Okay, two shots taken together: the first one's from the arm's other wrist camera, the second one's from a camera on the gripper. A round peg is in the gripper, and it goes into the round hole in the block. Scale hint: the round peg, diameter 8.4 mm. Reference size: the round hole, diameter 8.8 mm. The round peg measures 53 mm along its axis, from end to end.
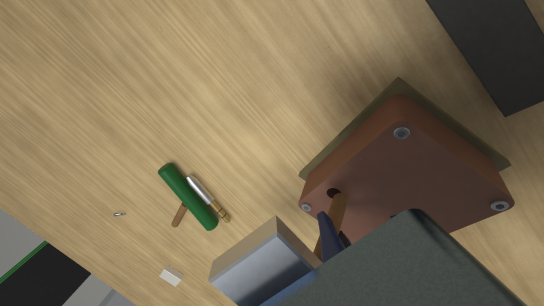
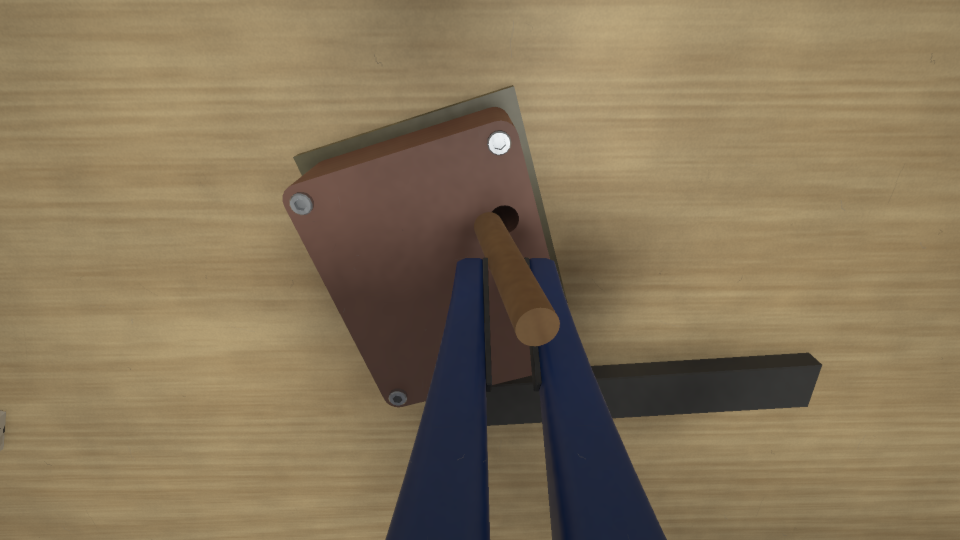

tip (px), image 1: (340, 199)
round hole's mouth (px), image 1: (334, 193)
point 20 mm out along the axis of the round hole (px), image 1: (328, 220)
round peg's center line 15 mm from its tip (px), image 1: (335, 216)
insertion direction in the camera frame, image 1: [0.33, -0.57, 0.75]
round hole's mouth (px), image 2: (504, 219)
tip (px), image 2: (488, 225)
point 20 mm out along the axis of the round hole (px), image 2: (509, 247)
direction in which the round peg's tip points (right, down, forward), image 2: [-0.15, -0.43, 0.89]
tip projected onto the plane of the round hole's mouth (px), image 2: (488, 225)
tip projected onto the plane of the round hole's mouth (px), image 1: (341, 198)
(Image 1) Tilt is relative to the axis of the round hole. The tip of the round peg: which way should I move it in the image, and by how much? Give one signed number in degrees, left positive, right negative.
5.5°
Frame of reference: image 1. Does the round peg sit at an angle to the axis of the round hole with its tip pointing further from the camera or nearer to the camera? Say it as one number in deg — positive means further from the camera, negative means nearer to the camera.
5.3
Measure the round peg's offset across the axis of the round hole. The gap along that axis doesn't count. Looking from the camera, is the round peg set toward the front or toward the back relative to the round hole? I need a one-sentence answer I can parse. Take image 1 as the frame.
It is set toward the back.
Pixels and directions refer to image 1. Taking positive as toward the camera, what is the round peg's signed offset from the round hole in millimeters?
-2.4 mm
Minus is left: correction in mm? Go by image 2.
4.8 mm
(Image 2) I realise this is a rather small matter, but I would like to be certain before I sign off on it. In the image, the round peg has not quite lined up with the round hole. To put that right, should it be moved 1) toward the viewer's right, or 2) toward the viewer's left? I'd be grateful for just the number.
1
